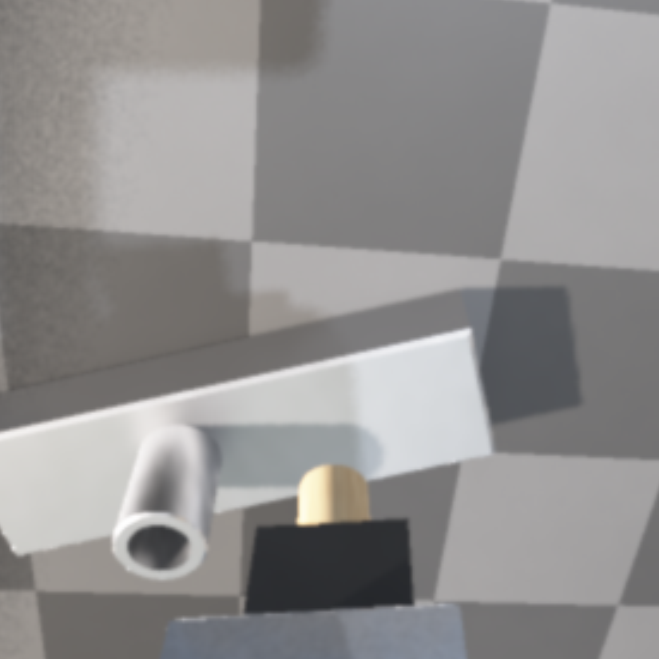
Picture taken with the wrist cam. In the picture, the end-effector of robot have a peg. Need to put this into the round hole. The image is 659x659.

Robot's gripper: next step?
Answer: Move the peg 26.9 mm to the left and 34.8 mm further from the camera. Then guide it straight in.
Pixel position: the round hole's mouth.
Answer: (159, 548)
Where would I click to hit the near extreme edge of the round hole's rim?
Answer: (161, 524)
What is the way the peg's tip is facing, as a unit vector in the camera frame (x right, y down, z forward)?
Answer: [-0.07, -0.51, 0.86]
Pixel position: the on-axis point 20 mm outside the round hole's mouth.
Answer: (137, 640)
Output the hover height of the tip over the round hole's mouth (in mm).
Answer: 18.6 mm
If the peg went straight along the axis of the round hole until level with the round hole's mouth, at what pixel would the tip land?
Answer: (333, 413)
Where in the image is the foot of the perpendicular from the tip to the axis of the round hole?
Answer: (139, 633)
